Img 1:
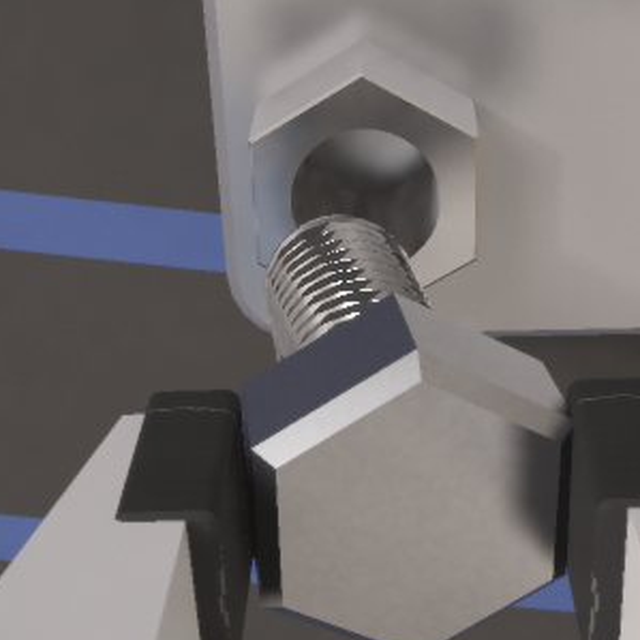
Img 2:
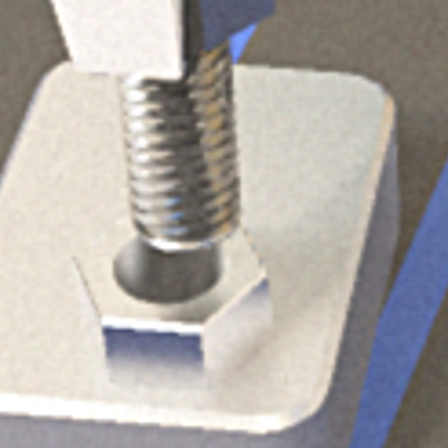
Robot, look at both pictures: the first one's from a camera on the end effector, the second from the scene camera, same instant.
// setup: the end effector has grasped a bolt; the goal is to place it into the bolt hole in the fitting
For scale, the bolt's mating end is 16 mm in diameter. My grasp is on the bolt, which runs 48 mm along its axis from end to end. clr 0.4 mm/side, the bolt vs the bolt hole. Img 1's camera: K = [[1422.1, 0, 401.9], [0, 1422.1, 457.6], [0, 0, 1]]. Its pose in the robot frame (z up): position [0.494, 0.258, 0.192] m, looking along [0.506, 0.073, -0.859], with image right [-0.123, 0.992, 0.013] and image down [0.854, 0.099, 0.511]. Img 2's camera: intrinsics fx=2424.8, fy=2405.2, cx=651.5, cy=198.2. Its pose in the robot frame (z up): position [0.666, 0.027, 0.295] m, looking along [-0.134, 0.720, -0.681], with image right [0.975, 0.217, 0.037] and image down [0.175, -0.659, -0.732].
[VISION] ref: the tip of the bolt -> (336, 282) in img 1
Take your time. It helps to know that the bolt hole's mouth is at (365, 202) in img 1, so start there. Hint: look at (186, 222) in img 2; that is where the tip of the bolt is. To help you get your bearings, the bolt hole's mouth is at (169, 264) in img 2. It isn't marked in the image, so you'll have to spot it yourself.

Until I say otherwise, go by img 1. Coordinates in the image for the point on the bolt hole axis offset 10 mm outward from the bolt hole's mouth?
(364, 236)
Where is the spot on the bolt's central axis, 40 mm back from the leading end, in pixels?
(402, 473)
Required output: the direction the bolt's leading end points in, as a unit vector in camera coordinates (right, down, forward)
[-0.17, -0.50, 0.85]
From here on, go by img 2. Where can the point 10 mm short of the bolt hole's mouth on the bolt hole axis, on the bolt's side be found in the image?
(163, 216)
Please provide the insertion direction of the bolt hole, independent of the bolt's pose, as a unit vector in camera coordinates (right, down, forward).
[-0.04, 0.73, 0.68]
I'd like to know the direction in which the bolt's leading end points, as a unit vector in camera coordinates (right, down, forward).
[-0.04, 0.83, 0.55]
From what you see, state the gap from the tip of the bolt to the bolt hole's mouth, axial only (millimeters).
12 mm
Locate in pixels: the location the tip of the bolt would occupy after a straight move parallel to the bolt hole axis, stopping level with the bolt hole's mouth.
(194, 281)
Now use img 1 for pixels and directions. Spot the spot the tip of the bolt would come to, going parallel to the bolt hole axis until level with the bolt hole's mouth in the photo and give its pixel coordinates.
(339, 239)
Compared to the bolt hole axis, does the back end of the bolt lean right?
yes
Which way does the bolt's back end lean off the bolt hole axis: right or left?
right
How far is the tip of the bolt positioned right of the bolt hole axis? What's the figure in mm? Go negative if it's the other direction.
-3
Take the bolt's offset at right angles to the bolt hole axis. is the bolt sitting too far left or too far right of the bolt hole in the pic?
too far left
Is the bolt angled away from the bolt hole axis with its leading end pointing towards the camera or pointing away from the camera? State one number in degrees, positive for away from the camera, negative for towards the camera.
1
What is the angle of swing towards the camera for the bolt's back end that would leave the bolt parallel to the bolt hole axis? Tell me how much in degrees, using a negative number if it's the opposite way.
-1
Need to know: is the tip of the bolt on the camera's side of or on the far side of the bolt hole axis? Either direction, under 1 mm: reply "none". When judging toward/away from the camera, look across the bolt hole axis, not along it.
far side
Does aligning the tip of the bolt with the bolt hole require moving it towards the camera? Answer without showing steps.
yes
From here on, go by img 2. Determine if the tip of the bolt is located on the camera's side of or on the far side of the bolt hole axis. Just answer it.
camera's side
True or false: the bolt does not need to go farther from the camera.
False
